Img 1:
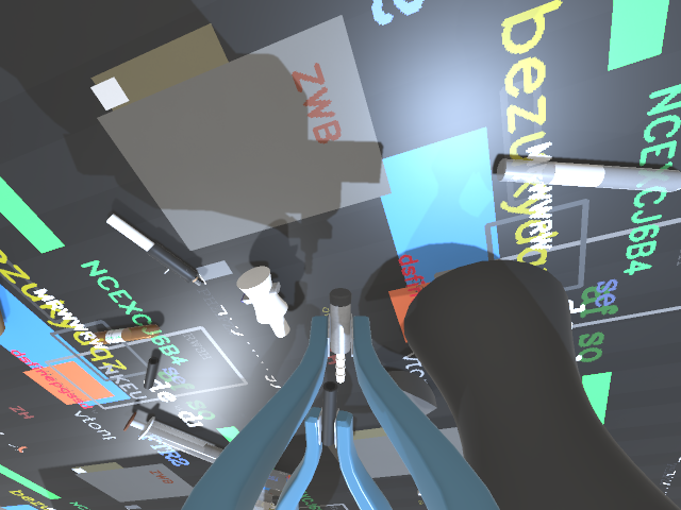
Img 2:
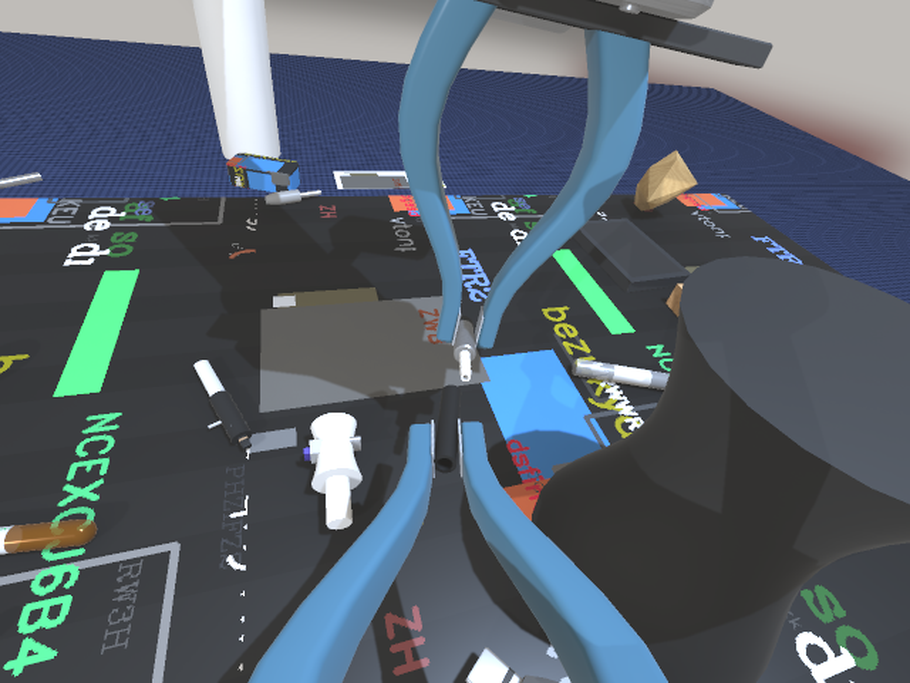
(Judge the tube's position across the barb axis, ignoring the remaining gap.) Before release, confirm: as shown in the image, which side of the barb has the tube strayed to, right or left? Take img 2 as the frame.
Left

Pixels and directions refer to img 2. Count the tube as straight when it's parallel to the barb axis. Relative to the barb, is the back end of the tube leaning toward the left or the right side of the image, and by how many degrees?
Toward the left side, 3 degrees

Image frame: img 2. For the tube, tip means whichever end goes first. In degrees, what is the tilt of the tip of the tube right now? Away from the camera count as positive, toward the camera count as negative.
-2°

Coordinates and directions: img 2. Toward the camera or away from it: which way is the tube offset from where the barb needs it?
Away

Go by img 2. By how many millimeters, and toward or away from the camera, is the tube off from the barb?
2.2 mm away from the camera.
